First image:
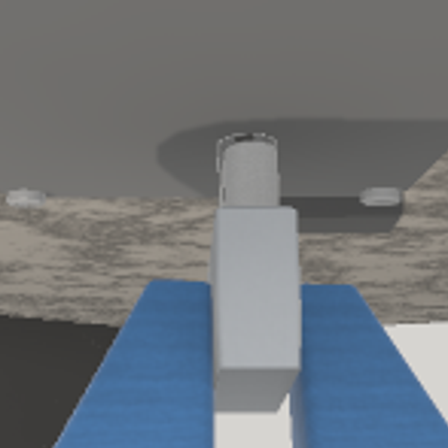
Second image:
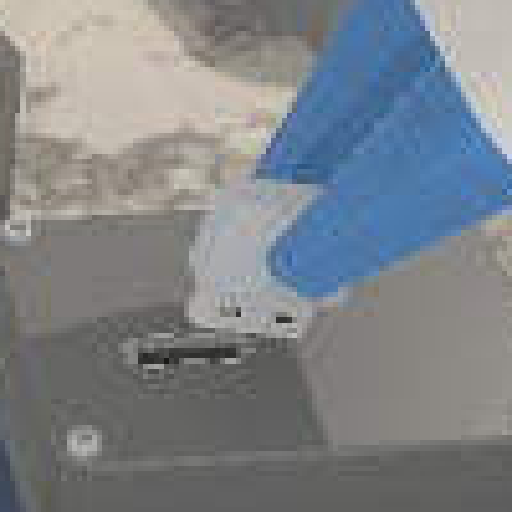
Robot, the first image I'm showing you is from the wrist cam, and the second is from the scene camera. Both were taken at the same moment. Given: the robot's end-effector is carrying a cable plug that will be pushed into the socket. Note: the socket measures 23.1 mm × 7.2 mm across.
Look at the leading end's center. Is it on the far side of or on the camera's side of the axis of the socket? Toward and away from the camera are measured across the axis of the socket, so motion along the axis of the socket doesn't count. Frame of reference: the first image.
camera's side
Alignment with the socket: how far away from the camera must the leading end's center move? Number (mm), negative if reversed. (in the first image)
9.5
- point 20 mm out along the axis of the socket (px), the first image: (246, 295)
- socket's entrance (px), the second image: (189, 348)
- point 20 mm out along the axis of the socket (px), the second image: (205, 264)
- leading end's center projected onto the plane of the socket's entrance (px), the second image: (240, 344)
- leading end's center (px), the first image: (245, 178)
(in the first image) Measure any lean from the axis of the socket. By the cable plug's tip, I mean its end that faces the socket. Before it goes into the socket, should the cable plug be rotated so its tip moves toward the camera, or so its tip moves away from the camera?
It should be rotated so its tip moves toward the camera.
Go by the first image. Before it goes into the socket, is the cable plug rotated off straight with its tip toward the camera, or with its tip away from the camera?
It's rotated with its tip away from the camera.
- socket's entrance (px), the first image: (244, 156)
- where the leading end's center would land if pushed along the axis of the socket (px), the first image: (245, 139)
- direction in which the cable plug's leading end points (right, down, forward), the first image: [0.01, -0.93, 0.36]
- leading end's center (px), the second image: (244, 322)
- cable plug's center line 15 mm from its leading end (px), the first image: (248, 285)
